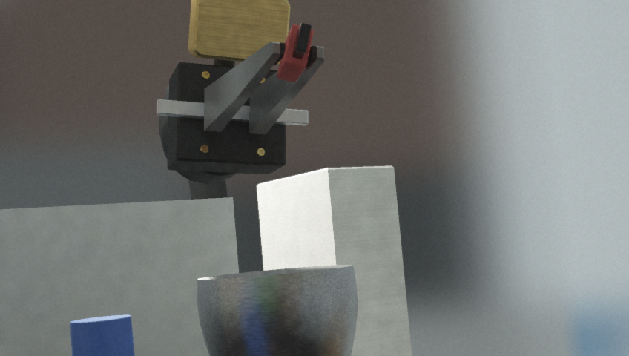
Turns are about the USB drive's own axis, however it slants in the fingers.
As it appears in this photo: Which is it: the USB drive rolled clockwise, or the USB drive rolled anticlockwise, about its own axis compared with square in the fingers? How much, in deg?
clockwise, 12.1°
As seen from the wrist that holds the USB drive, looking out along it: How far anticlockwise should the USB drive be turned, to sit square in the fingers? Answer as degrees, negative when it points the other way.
-12.1
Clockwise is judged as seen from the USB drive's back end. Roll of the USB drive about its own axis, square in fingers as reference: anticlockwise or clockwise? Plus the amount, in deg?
anticlockwise, 12.1°
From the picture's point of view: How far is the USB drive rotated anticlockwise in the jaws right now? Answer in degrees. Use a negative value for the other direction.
-12.1
